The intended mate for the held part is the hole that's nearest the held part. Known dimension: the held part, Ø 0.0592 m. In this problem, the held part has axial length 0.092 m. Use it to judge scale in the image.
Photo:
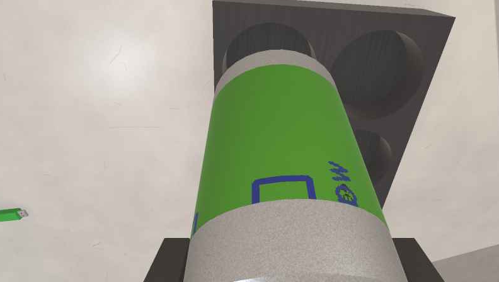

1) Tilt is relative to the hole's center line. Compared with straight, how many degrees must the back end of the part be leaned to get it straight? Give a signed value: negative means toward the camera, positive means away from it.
-14°
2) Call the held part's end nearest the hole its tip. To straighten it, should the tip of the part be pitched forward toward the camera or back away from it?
The tip should be pitched back away from the camera.
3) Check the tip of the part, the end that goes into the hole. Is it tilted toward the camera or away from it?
Toward the camera
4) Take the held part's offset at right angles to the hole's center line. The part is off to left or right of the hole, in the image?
Right
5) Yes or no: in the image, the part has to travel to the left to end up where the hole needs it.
Yes
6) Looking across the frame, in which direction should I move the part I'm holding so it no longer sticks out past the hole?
To the left.
